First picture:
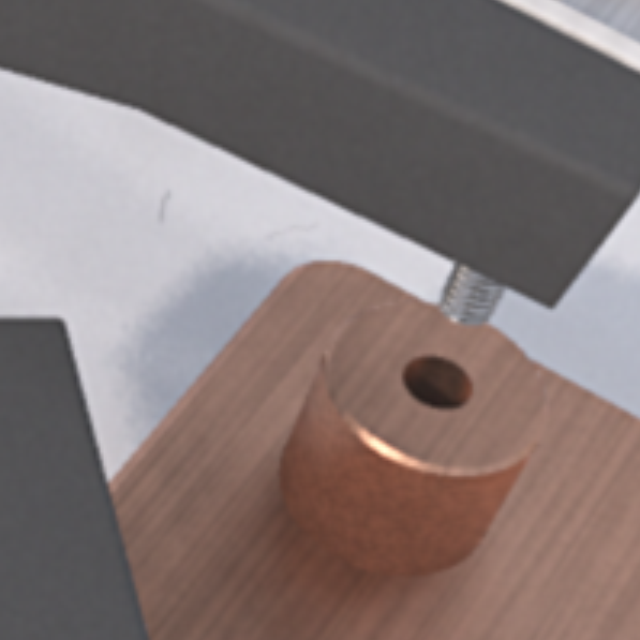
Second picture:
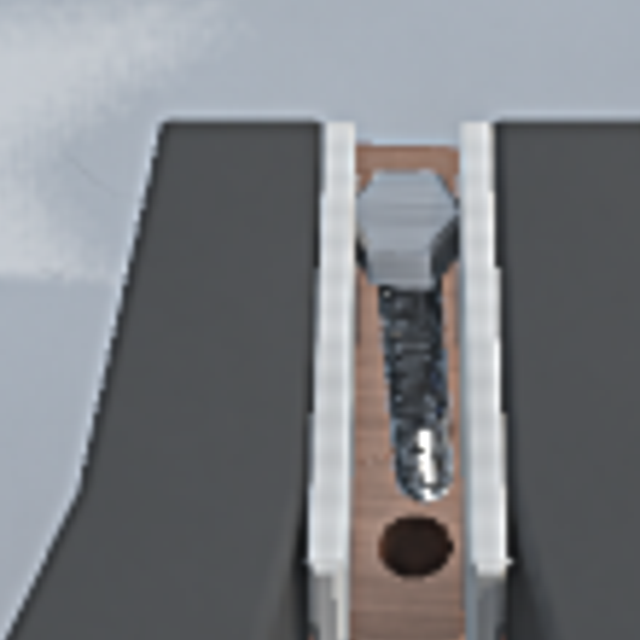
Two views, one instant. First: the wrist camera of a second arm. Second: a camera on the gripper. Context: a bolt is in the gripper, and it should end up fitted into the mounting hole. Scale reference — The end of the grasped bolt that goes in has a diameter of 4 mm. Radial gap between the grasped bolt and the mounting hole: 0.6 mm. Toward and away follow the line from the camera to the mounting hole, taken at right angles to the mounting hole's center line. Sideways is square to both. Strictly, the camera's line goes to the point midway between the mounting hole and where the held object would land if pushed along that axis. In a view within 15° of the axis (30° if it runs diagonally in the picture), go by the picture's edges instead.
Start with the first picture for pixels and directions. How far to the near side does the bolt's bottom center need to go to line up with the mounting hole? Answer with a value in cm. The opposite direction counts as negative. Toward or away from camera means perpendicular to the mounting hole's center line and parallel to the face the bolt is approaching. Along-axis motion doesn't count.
-0.10
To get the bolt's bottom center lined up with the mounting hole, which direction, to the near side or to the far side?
far side
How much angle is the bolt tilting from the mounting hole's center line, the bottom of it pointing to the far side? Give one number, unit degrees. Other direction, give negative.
0.0
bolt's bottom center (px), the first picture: (465, 307)
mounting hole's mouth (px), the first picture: (437, 382)
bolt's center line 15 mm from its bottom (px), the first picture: (540, 155)
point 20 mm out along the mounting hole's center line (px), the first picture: (532, 193)
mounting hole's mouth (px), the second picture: (415, 546)
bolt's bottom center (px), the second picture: (424, 479)
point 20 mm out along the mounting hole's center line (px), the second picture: (400, 374)
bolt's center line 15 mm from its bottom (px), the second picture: (414, 341)
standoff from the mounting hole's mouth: 0.91 cm
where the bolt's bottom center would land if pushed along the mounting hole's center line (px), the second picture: (430, 553)
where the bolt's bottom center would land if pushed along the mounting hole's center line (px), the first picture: (425, 387)
